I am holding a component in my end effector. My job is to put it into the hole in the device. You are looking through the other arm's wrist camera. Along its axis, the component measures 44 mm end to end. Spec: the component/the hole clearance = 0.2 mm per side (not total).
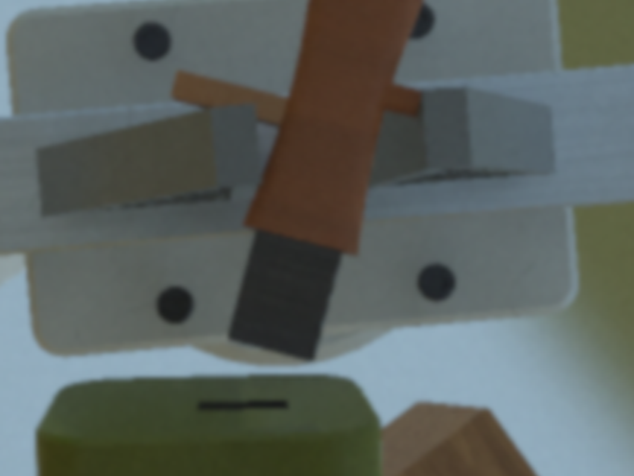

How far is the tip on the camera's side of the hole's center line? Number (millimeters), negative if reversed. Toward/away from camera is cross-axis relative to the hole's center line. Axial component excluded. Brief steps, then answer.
Tip at [270, 350], hole at [243, 405]
Gap along the axis ≈ 5.1 mm
Pushed straight in, it lands at [272, 415]
Its miss has a component of 10.3 px toward the camera
Scale that way ≈ 2.55 px/mm
Offset = 10.3 / 2.55 = 4.0 mm
Answer: 4.0
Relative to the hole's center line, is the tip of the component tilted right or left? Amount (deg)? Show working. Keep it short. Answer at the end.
Tip at [270, 350]
20 mm back along its center line: [335, 106]
If it were straight, that would be at [266, 95]
The difference has a component of 70.2 px right
At about 12.76 px/mm, that's 70.2 / 12.76 = 5.5 mm
Its back end leans asin(5.5 / 20) = 16° that way, so its tip points left
Answer: Left, 16°
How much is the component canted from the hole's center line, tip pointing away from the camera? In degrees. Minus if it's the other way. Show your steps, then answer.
If it were straight, the component would be seen about 81° from end-on
It's seen about 88° from end-on
Its back end leans 88 - 81 = 7° away from the camera, so its tip points toward the camera
Answer: -7
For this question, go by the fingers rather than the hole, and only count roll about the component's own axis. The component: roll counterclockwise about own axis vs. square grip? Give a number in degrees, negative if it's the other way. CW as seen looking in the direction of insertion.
-7
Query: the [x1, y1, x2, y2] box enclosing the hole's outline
[197, 399, 289, 410]
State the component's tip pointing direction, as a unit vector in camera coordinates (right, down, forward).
[-0.26, 0.97, -0.04]
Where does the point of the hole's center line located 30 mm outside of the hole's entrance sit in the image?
[236, 35]
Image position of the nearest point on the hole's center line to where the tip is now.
[241, 343]
